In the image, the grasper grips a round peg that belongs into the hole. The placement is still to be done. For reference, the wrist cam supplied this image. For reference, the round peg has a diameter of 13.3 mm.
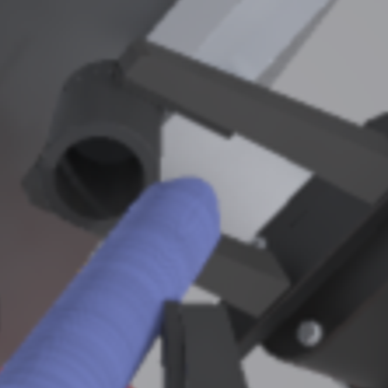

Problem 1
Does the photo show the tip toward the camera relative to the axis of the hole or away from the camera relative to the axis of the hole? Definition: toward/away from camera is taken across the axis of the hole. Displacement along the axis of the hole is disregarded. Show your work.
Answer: Tip at (192,200), hole at (99,178)
Gap along the axis ≈ 13.0 mm
Pushed straight in, it lands at (191,165)
Its miss has a component of 19.0 px toward the camera
Scale that way ≈ 5.55 px/mm
Offset = 19.0 / 5.55 = 3.4 mm
Final answer: toward

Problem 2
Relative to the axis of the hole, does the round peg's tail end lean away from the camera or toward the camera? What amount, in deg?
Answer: 0°

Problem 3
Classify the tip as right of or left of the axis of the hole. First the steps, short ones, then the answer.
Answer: Tip at (192,200), hole at (99,178)
Gap along the axis ≈ 13.0 mm
Pushed straight in, it lands at (191,165)
Its miss has a component of 91.3 px right
Scale that way ≈ 6.08 px/mm
Offset = 91.3 / 6.08 = 15.0 mm
Final answer: right

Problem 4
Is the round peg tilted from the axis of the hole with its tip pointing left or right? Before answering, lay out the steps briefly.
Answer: Tip at (192,200)
50 mm back along its center line: (75,366)
If it were straight, that would be at (194,387)
The difference has a component of 120.1 px left
At about 8.49 px/mm, that's 120.1 / 8.49 = 14.1 mm
Its tail end leans asin(14.1 / 50) = 16° that way, so its tip points right
Final answer: right

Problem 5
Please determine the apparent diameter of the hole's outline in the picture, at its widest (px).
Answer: 92 px

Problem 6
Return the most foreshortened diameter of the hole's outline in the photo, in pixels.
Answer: 83 px

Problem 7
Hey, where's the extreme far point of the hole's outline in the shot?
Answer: (97,219)

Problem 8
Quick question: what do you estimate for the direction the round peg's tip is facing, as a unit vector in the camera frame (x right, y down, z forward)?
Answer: [0.37, -0.46, 0.81]

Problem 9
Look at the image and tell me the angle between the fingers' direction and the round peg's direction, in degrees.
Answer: 20°

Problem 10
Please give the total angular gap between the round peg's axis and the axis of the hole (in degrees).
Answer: 16°
